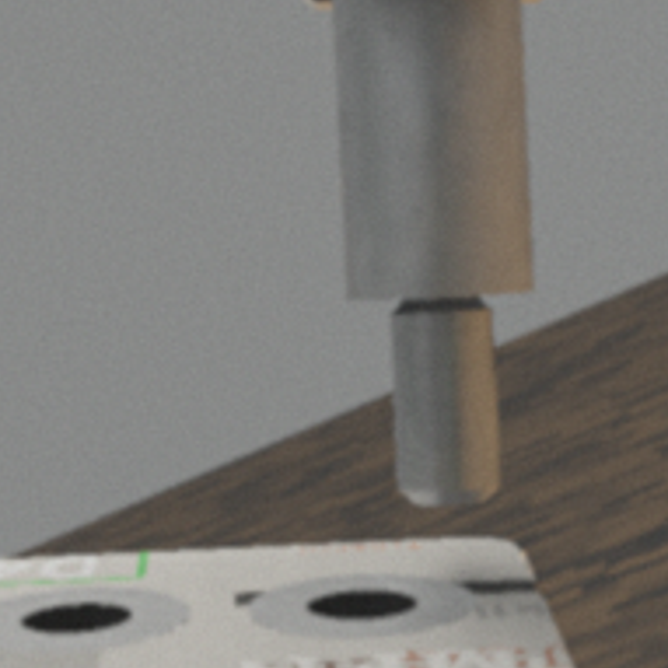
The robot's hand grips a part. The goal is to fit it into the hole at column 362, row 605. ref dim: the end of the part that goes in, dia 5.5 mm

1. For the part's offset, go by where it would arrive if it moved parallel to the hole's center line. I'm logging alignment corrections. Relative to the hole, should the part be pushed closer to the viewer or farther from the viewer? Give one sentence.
It should be pushed closer to the viewer.
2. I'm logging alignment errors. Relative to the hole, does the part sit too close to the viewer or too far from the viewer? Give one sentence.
It sits too far from the viewer.
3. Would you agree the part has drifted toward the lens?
No
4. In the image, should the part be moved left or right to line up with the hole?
Left
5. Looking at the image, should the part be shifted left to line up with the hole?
Yes
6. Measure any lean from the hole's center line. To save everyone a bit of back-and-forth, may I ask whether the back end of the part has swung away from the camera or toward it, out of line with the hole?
Away
